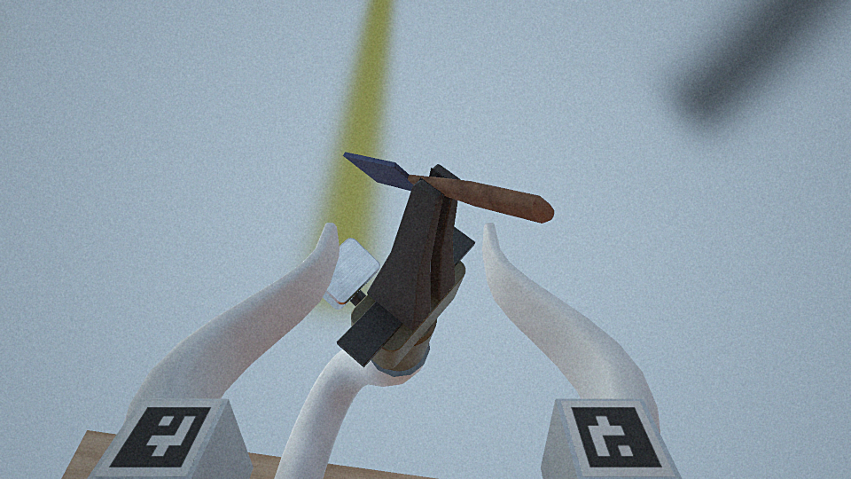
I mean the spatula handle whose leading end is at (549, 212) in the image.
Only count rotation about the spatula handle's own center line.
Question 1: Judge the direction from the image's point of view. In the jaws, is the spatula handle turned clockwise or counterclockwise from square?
counterclockwise

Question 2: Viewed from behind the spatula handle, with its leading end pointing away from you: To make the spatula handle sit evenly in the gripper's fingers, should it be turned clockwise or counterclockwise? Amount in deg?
27° counterclockwise

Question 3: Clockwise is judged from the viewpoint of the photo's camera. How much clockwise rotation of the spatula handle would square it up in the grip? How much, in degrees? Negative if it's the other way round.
27

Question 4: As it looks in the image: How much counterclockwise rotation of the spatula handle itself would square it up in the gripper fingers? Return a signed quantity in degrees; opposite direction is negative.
-27
